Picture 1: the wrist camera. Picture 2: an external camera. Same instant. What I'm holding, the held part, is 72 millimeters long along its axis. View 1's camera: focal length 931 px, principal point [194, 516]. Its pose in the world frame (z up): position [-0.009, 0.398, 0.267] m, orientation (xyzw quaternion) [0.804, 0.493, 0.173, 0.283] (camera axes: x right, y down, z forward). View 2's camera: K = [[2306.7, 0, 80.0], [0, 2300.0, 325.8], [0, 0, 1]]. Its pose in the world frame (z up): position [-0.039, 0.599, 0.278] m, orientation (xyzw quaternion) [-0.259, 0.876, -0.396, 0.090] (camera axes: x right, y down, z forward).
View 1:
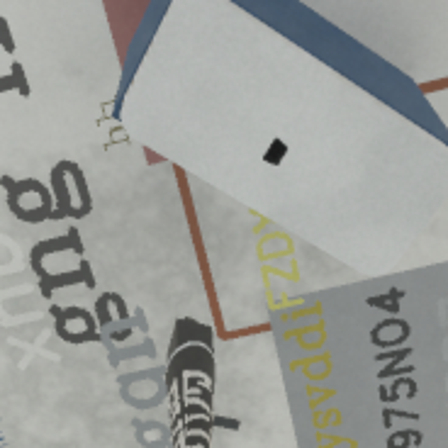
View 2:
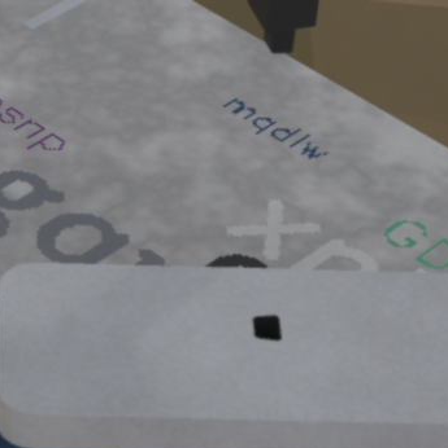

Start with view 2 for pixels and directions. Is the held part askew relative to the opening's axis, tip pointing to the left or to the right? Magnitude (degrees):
0 degrees

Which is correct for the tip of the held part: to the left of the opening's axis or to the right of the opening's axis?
left

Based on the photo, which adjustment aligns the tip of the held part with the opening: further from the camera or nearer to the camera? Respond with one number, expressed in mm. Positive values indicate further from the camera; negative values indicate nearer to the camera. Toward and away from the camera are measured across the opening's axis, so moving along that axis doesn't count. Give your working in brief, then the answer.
View 2: tip at [277, 44], opening at [267, 327]
View 1: tip at [189, 327], opening at [276, 152]
Let g be the gap along the axis, d the offset away from view 2's camera, and s the offset to the right in view 2
s ≈ -3.6 mm
In view 2 it looks 39.1 mm out along the axis: 0.75 g + 0.66 d + 0.01 s = 39.1
In view 1 it looks -24.2 mm across the axis (right is positive): -0.81 d - 0.58 s = -24.2
Solving: g = 23.6 mm, d = 32.5 mm
=> -32.5

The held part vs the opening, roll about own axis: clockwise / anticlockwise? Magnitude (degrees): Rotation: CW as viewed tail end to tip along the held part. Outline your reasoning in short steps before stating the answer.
Across its tip, its midline runs from [266, 46] to [287, 43]
Matched to the opening, that would run from [266, 44] to [288, 45]
So it's rolled about 16° anticlockwise
=> 16 degrees anticlockwise

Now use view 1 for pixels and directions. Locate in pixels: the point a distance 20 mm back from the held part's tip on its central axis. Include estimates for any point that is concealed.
[190, 375]

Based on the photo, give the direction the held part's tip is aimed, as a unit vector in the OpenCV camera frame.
[-0.02, -0.61, 0.79]

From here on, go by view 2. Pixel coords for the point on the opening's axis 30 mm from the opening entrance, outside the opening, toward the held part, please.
[291, 151]

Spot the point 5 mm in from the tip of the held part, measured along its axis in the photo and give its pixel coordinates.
[281, 15]

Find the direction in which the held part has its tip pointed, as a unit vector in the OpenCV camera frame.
[-0.04, 0.73, 0.69]

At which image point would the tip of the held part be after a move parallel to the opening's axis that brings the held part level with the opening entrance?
[260, 177]

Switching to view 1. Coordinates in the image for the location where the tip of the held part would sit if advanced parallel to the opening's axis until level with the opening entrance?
[189, 278]
